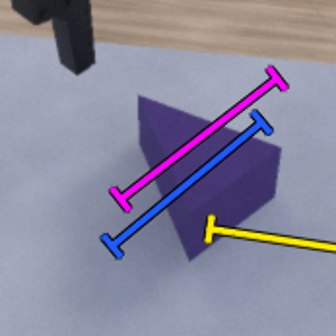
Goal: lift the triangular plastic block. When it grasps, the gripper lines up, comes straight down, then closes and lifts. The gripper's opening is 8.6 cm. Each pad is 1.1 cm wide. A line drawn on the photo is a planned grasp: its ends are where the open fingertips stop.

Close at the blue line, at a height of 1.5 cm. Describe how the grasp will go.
It's held firmly, and lifts cleanly.
